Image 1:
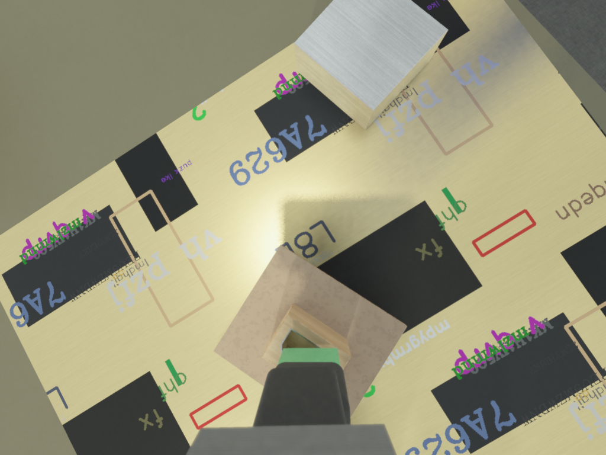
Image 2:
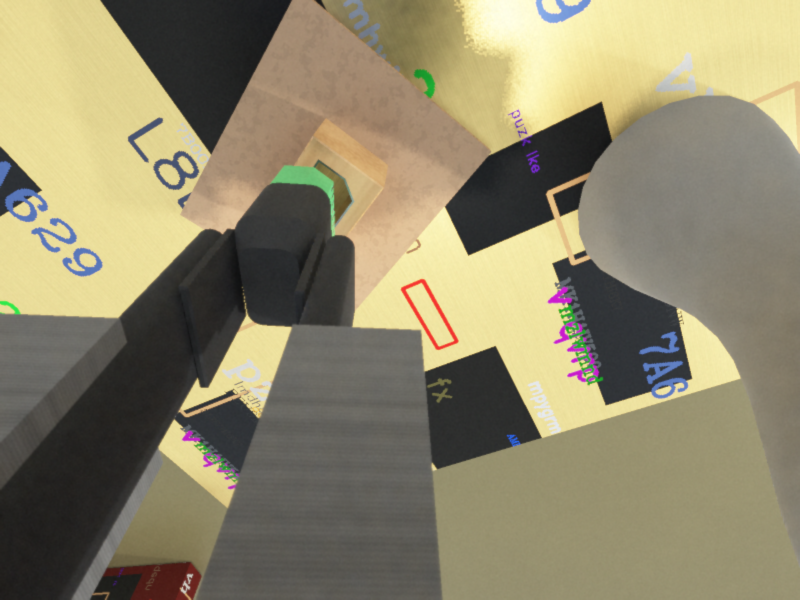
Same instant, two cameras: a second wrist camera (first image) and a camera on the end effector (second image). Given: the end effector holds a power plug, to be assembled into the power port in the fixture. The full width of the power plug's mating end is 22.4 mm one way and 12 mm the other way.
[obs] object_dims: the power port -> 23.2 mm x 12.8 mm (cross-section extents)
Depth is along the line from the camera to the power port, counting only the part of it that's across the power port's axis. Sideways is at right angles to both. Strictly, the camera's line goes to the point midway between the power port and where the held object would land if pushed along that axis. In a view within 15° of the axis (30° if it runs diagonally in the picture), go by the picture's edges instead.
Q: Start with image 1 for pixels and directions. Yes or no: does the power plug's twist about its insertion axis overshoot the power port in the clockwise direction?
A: No

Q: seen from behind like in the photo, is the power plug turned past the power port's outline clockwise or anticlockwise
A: anticlockwise

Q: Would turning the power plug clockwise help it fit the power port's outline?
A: Yes.

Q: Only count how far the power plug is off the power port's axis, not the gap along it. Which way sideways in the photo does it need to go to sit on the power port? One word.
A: left

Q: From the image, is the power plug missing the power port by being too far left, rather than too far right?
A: No
